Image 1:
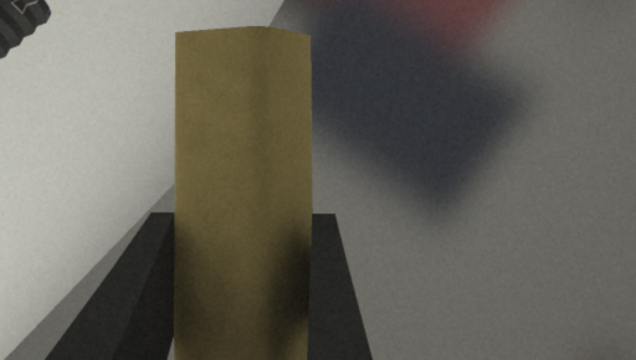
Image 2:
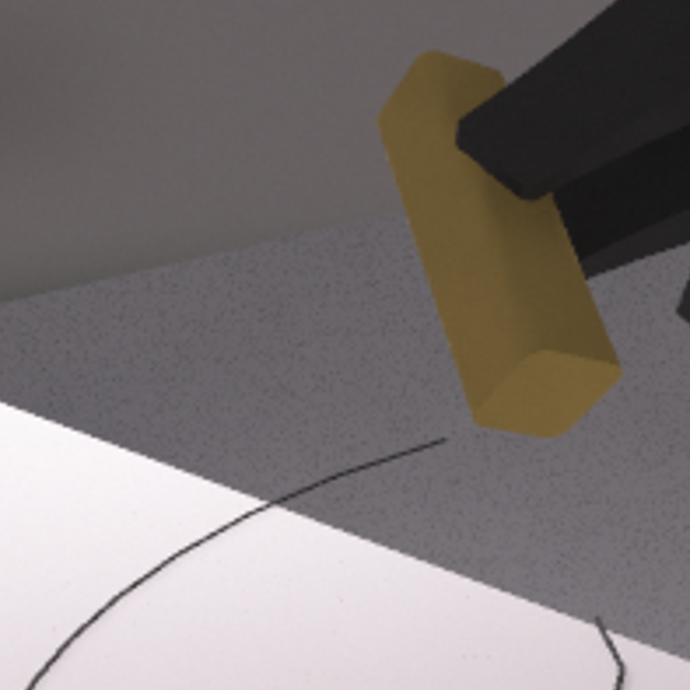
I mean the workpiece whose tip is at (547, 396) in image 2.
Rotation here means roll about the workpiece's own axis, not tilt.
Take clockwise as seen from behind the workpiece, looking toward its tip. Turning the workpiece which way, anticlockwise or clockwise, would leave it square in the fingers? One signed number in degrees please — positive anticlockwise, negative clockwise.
-25
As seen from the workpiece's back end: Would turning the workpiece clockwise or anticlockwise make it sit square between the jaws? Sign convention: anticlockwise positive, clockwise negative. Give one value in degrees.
-25
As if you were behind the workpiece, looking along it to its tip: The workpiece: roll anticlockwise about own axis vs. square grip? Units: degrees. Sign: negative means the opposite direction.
25
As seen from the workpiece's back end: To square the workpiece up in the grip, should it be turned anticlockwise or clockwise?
Clockwise
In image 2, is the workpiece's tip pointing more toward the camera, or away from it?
Toward
